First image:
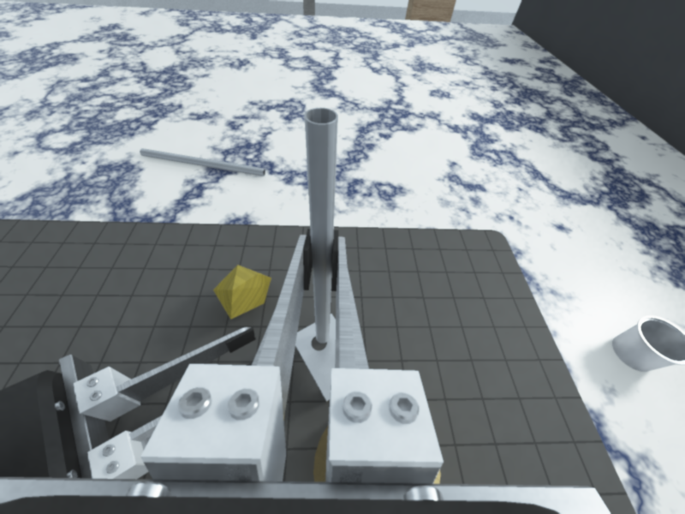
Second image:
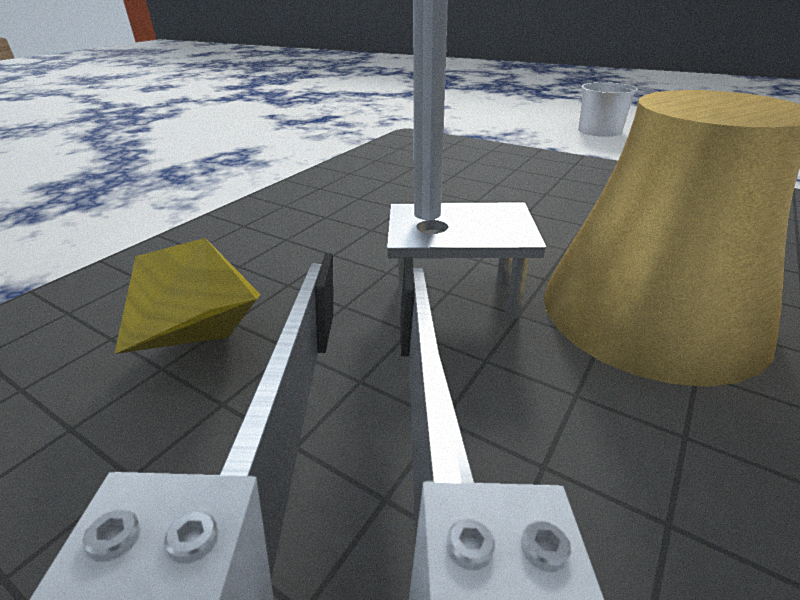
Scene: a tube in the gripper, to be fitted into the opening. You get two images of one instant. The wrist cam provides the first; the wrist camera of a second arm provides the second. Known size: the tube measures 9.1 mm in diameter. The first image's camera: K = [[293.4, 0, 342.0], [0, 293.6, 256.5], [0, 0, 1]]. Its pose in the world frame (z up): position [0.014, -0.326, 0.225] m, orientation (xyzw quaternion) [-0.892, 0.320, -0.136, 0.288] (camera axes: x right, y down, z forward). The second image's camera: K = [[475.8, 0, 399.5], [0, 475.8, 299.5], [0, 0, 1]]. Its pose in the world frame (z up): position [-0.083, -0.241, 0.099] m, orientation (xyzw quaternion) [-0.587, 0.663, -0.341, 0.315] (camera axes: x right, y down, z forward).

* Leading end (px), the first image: (322, 336)
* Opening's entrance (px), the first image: (319, 342)
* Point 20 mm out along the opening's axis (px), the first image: (318, 331)
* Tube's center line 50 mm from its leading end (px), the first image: (322, 301)
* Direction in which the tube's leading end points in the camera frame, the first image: [-0.05, 0.60, 0.80]
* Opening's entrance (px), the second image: (432, 226)
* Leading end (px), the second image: (427, 214)
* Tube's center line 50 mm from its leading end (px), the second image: (429, 46)
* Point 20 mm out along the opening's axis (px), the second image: (433, 167)
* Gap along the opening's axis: 2.7 mm
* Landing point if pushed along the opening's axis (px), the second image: (427, 221)
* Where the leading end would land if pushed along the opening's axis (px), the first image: (322, 338)

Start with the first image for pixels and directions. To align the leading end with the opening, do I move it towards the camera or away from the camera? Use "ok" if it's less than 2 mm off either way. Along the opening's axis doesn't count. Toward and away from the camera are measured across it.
Towards

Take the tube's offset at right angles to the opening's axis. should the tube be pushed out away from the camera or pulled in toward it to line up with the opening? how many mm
pulled in toward the camera, 3.3 mm

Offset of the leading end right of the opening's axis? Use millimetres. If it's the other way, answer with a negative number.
2.5

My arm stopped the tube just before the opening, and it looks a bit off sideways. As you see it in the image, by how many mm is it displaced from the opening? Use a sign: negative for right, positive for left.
-2.5 mm

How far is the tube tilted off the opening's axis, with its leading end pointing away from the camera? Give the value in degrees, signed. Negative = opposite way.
0

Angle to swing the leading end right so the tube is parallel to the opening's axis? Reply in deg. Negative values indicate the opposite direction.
0

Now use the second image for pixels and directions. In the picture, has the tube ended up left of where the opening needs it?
Yes
